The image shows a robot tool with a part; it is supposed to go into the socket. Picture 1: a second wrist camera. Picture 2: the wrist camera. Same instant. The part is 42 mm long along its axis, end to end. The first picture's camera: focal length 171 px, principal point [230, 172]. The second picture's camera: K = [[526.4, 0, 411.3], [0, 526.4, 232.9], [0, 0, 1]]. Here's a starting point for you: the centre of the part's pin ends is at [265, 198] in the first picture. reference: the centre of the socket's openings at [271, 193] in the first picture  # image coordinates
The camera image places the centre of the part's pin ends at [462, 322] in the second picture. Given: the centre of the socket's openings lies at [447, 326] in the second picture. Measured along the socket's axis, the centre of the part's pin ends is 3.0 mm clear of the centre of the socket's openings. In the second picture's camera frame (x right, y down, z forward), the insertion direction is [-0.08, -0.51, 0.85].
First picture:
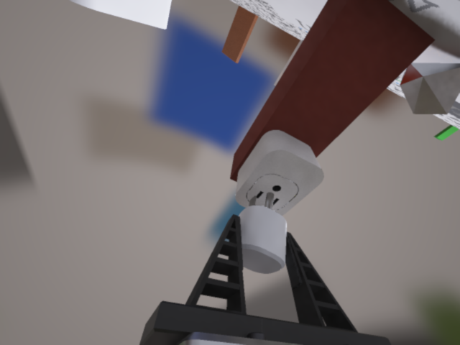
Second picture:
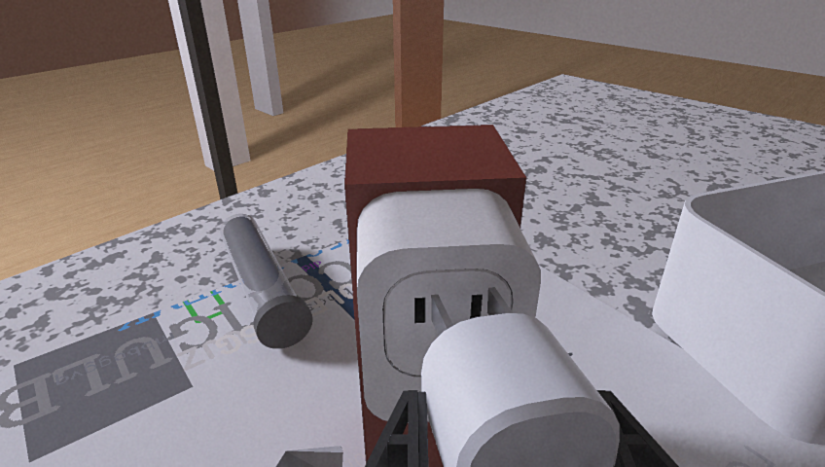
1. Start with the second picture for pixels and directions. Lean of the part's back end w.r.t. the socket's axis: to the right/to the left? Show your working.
Tip at [462, 322]
30 mm back along its center line: [512, 418]
If it were straight, that would be at [490, 436]
The difference has a component of 25.4 px to the right
At about 5.83 px/mm, that's 25.4 / 5.83 = 4.4 mm
Its back end leans asin(4.4 / 30) = 8° that way, so its tip points to the left
Answer: right
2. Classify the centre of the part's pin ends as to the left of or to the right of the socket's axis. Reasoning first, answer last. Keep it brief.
Tip at [462, 322], socket at [447, 326]
Gap along the axis ≈ 3.0 mm
Pushed straight in, it lands at [460, 313]
Its miss has a component of 15.0 px to the right
Scale that way ≈ 4.39 px/mm
Offset = 15.0 / 4.39 = 3.4 mm
Answer: right
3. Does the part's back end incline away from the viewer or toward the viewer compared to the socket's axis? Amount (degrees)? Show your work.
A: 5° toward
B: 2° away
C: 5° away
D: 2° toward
If it were straight, the part would be seen about 42° from end-on
It's seen about 37° from end-on
Its back end leans 42 - 37 = 5° toward the viewer, so its tip points away from the viewer
Answer: A
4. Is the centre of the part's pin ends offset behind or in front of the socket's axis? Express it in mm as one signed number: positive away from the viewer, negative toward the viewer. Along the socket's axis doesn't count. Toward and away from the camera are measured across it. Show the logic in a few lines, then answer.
The second picture: tip at [462, 322], socket at [447, 326]
The first picture: tip at [265, 198], socket at [271, 193]
Let g be the gap along the axis, d the offset away from the second picture's camera, and s the offset to the right in the second picture
s ≈ 3.4 mm
In the second picture it looks -0.2 mm out along the axis: 0.67 g + 0.74 d - 0.02 s = -0.2
In the first picture it looks 2.8 mm out along the axis: 0.71 g - 0.63 d - 0.32 s = 2.8
Solving: g = 2.9 mm, d = -2.8 mm
Answer: -2.8
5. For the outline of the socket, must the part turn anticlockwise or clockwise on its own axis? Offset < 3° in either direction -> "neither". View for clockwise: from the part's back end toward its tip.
neither
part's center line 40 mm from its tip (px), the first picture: [255, 258]
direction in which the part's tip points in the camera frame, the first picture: [0.27, -0.64, 0.72]
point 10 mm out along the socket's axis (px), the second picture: [454, 357]
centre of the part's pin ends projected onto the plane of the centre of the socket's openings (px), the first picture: [265, 195]
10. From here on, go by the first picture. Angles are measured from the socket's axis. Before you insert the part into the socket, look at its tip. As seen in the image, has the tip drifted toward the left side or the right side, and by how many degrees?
The right side, 10 degrees
